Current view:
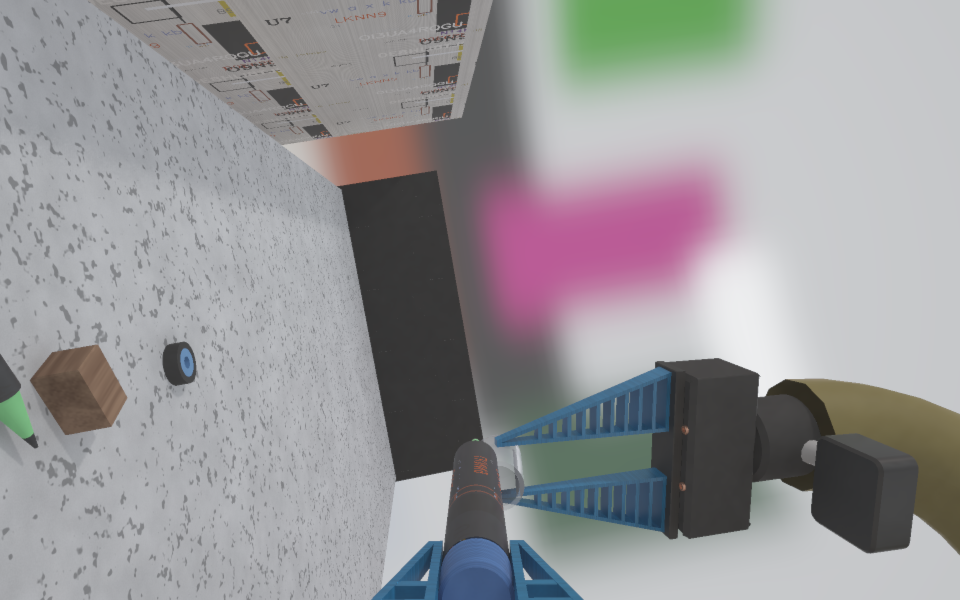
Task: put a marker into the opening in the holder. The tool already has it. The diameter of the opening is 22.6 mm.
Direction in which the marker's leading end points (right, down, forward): [-0.01, -0.02, 1.00]
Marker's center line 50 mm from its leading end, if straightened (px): (471, 490)
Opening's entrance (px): (497, 486)
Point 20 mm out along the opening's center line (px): (497, 506)

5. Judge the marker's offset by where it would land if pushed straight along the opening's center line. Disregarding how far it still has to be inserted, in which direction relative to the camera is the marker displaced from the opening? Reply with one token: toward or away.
toward

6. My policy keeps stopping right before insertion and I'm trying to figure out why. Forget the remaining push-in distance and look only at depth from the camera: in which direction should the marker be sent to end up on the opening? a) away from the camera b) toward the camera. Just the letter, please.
a

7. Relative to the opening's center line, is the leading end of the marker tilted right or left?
Left

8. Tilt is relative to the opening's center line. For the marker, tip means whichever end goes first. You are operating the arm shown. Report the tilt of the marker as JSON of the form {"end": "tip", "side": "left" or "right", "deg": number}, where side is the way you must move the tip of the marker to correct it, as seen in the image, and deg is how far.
{"end": "tip", "side": "right", "deg": 2}

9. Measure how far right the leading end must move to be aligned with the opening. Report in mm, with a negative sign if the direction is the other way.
11.5

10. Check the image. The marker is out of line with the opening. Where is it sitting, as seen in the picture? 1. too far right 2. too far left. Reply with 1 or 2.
2
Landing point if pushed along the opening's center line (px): (476, 425)
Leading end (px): (475, 440)
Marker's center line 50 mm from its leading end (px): (475, 473)

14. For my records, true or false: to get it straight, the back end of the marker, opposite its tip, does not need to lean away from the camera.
False

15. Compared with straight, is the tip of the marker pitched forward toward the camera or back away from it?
The tip is pitched back away from the camera.
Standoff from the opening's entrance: 19.2 mm
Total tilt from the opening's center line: 8°
